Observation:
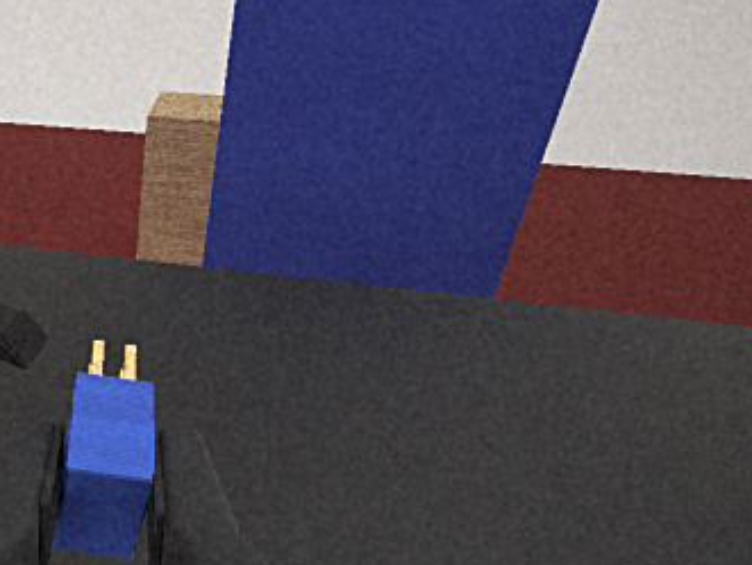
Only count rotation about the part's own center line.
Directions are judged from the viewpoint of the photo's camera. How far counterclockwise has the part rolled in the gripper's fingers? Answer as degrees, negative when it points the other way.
-6
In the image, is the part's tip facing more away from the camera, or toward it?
Away
